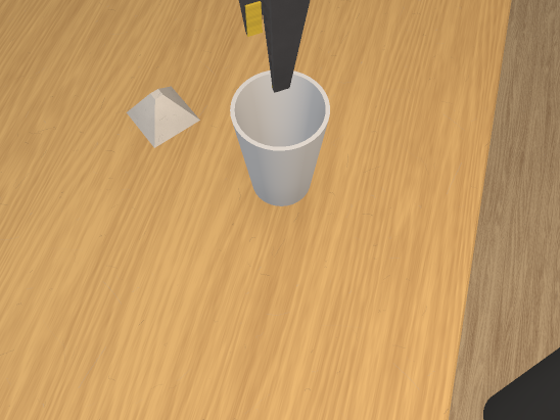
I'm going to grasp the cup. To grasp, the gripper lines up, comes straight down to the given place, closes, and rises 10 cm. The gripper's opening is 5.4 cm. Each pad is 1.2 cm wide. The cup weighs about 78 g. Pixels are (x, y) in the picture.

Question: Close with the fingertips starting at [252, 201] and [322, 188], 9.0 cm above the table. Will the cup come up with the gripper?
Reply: No
